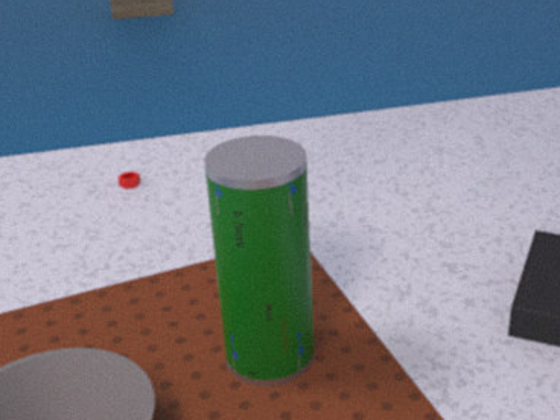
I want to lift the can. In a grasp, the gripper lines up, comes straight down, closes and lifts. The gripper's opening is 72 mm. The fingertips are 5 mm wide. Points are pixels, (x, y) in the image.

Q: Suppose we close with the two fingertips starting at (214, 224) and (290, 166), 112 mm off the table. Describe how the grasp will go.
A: It's held firmly, and lifts cleanly.
